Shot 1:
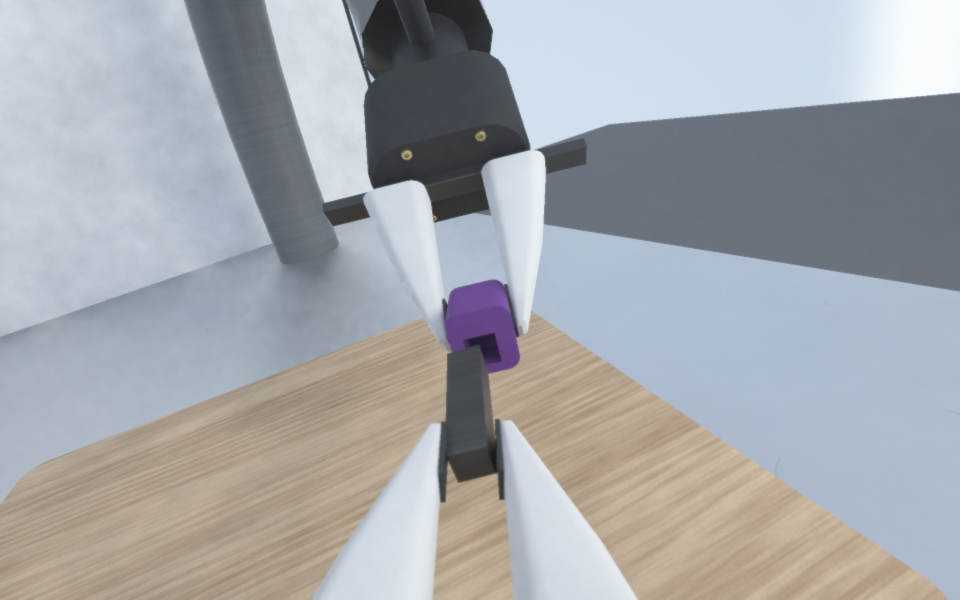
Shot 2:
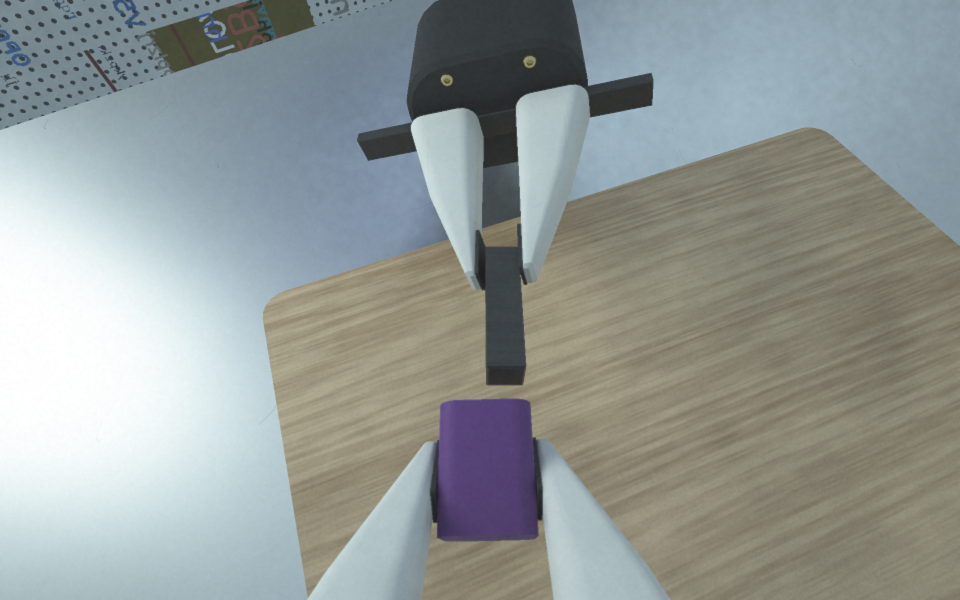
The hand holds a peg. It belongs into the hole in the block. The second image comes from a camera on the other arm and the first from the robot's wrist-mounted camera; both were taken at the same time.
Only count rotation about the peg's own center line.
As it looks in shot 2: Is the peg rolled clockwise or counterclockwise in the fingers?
Clockwise

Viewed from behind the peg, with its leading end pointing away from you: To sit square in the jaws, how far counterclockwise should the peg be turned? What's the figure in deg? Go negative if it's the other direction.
-14

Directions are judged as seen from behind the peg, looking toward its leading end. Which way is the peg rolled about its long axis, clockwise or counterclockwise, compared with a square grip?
Counterclockwise

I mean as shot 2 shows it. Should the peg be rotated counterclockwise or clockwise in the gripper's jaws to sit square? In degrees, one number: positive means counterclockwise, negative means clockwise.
14
